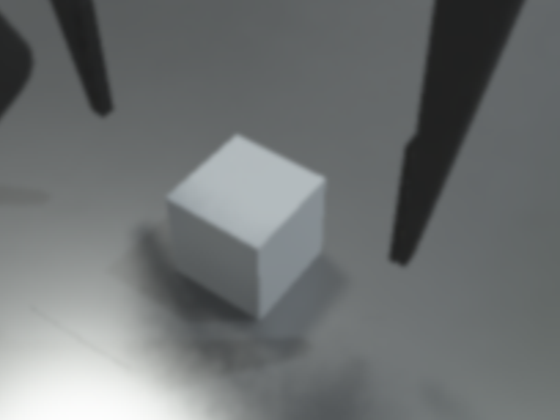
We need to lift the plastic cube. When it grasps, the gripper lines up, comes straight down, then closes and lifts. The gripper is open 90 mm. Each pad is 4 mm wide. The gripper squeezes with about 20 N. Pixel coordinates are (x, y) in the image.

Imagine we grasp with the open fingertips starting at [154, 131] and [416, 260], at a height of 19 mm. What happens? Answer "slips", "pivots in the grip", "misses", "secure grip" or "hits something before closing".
secure grip
